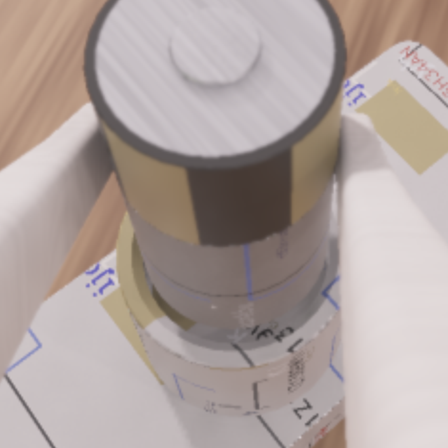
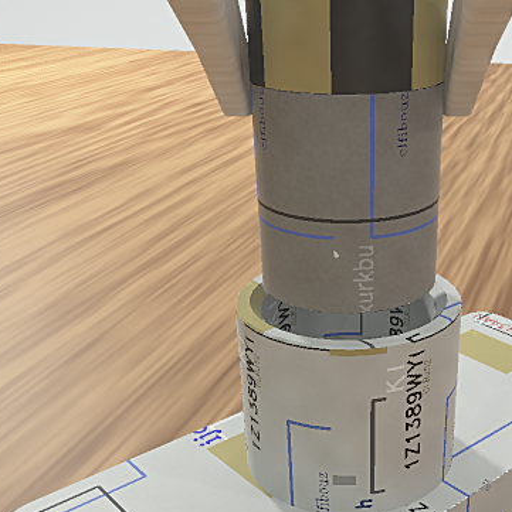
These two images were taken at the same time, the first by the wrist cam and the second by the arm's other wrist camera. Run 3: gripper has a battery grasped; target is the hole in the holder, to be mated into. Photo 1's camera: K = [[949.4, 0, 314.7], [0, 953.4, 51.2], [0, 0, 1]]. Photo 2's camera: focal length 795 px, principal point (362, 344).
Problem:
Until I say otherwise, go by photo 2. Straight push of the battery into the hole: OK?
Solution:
Yes. It's lined up and straight, so guide it straight in.

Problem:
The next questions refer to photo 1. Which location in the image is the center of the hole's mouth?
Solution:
(236, 245)

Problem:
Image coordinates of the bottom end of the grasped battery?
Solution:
(235, 237)

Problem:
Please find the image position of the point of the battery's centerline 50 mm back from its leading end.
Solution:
(220, 94)

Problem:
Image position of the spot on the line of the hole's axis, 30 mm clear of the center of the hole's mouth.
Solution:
(228, 172)

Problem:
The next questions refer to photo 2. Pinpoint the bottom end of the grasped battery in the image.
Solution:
(349, 278)

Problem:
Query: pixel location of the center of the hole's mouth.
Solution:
(348, 296)

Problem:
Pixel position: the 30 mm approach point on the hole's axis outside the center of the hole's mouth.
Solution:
(347, 140)

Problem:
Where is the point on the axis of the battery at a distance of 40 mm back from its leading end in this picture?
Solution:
(347, 59)

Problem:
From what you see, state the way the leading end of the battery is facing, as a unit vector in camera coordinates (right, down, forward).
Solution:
[0.00, 0.89, 0.46]

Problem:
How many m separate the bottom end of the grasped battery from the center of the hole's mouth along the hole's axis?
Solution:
0.004 m

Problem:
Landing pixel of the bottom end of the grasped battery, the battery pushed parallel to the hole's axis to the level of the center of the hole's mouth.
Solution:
(349, 295)

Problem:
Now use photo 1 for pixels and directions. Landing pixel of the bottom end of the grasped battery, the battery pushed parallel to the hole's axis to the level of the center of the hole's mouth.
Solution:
(236, 245)
